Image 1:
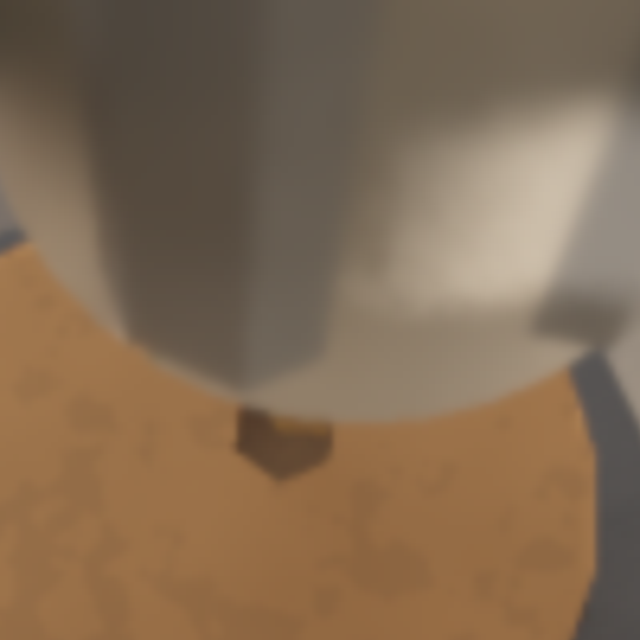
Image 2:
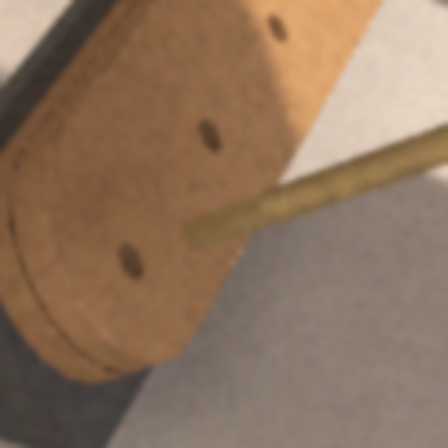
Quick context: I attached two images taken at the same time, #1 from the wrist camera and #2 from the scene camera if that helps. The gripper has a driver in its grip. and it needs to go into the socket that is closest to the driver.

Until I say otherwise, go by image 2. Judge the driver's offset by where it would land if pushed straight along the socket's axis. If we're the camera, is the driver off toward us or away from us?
toward us

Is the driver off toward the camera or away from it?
toward

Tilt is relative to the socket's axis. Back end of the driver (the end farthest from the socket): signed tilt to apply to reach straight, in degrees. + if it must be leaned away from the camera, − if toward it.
2°
